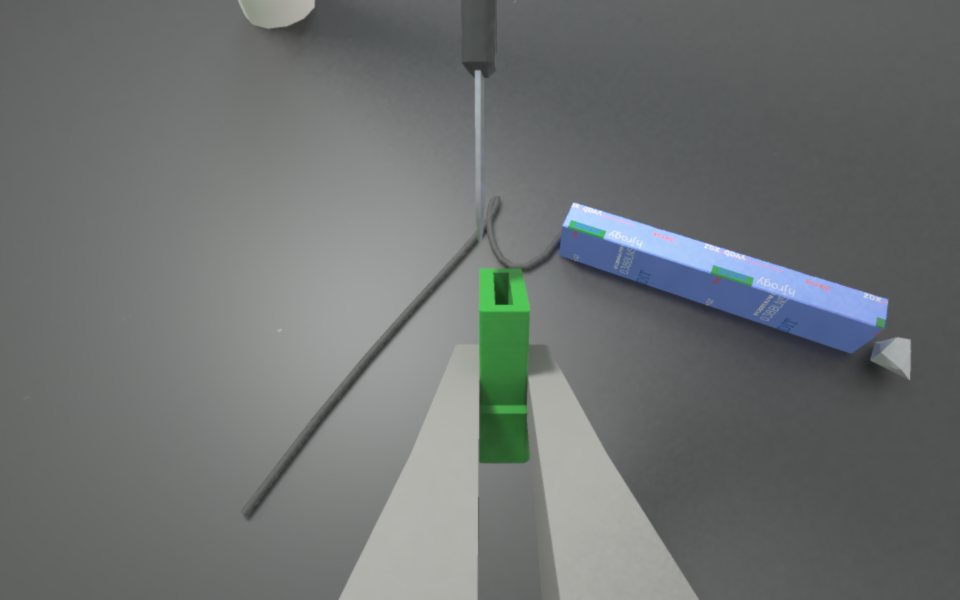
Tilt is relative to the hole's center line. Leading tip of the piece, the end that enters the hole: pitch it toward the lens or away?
Away

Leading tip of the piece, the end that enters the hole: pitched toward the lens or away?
Toward the lens

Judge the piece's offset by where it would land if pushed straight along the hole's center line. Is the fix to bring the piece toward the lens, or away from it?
Toward the lens, 12.1 mm.

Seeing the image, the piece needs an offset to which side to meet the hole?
The right

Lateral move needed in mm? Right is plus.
6.4 mm
